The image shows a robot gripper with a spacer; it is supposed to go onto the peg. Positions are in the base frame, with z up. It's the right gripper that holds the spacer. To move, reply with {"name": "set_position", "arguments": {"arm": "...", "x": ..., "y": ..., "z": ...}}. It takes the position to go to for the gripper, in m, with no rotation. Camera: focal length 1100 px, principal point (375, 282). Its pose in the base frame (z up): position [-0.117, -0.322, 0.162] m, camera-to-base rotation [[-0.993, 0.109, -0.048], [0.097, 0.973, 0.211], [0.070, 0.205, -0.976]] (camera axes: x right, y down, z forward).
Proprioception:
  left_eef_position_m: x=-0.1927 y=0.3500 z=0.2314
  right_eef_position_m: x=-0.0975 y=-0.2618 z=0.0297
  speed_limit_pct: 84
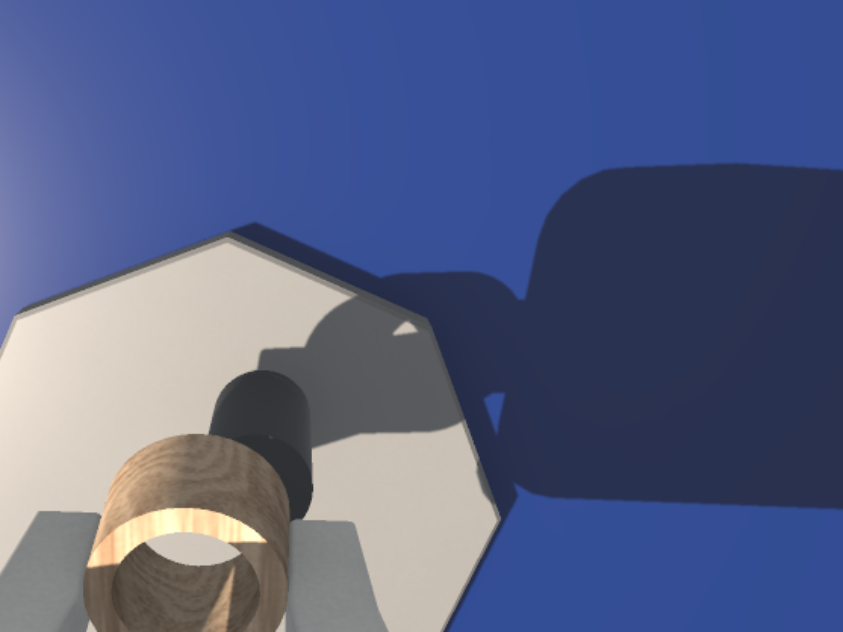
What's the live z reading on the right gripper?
0.0297
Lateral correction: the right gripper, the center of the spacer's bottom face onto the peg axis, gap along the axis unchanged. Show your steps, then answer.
Now at x=-0.0975 y=-0.2618 z=0.0297
Move by x=-0.0068 y=0.0016 z=0.0000
x: -0.0975 - 0.0068 = -0.1043
y: -0.2618 + 0.0016 = -0.2602
z: 0.0297 + 0.0000 = 0.0297
Answer: {"name": "set_position", "arguments": {"arm": "right", "x": -0.1043, "y": -0.2602, "z": 0.0297}}
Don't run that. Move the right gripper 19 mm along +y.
{"name": "set_position", "arguments": {"arm": "right", "x": -0.0975, "y": -0.2428, "z": 0.0297}}
